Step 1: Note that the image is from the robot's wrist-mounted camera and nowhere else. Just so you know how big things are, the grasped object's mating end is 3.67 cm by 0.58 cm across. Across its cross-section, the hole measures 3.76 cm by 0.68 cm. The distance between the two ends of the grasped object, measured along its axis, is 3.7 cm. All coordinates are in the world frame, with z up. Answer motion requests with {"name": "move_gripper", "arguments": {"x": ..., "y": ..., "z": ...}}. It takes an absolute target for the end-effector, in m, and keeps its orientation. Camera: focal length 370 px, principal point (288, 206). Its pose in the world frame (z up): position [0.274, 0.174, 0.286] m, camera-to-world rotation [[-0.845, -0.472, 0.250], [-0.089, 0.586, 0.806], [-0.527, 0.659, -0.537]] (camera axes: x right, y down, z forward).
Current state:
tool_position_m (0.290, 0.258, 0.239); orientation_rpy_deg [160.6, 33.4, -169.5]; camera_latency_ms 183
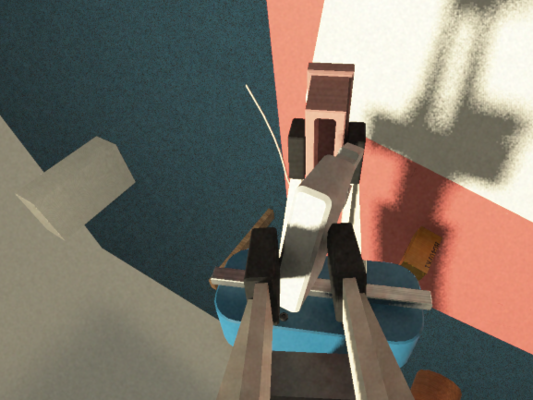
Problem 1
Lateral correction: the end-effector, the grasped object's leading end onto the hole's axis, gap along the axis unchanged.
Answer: {"name": "move_gripper", "arguments": {"x": 0.296, "y": 0.260, "z": 0.242}}
